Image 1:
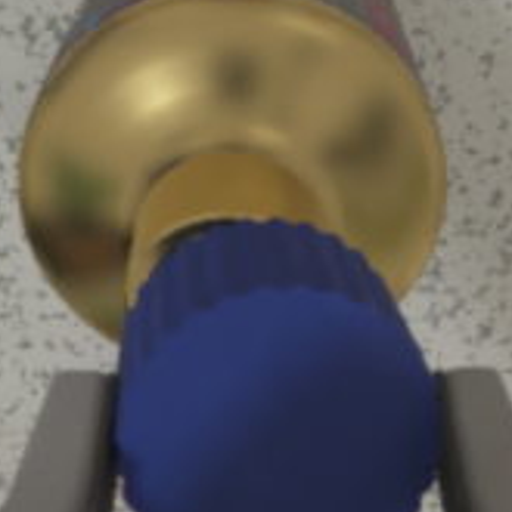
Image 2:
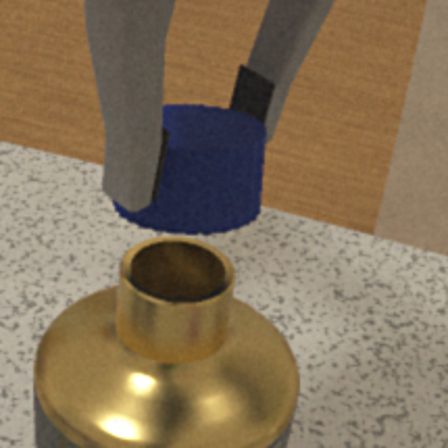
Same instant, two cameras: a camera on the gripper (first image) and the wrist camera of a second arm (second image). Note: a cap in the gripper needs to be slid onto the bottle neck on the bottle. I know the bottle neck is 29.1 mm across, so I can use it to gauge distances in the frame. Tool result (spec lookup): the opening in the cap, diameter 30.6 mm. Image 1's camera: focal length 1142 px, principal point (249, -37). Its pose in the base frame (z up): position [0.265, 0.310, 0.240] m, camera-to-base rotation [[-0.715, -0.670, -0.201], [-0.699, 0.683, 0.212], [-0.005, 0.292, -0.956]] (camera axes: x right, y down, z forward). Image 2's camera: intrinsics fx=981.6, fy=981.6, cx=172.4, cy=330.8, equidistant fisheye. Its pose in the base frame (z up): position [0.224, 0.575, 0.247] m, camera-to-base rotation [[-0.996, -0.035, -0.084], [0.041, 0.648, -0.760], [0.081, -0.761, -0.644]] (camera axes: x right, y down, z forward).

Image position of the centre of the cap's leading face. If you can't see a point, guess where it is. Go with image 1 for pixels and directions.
(261, 352)
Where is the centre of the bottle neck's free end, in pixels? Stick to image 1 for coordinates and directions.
(227, 306)
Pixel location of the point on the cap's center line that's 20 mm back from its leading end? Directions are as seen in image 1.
(281, 438)
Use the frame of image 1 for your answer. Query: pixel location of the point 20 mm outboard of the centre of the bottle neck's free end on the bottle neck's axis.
(223, 399)
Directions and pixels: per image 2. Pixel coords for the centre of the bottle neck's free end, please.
(178, 268)
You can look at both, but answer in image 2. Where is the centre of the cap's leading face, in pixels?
(186, 205)
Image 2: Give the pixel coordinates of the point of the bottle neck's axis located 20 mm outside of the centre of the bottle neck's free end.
(185, 200)
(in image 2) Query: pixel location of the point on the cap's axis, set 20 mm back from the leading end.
(190, 127)
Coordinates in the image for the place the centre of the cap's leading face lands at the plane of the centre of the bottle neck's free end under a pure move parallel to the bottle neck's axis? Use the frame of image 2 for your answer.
(181, 255)
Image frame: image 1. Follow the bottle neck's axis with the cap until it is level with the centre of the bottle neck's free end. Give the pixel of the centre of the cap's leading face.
(261, 286)
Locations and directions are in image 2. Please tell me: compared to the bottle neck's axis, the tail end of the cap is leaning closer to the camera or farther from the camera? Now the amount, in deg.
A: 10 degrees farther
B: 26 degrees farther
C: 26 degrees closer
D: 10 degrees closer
A
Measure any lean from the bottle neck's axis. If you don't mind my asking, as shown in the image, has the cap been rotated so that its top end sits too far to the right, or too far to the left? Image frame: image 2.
Its top end sits 3° too far to the left.
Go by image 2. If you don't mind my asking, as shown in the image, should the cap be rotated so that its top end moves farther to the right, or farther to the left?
Its top end should move 3° farther to the right.
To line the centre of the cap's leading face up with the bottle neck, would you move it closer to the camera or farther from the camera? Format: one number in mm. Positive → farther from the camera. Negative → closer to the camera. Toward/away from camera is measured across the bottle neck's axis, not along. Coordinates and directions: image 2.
-5.7
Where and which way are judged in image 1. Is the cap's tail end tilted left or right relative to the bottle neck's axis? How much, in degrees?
right, 6 degrees
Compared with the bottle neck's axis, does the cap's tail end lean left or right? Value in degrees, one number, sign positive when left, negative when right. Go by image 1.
-6
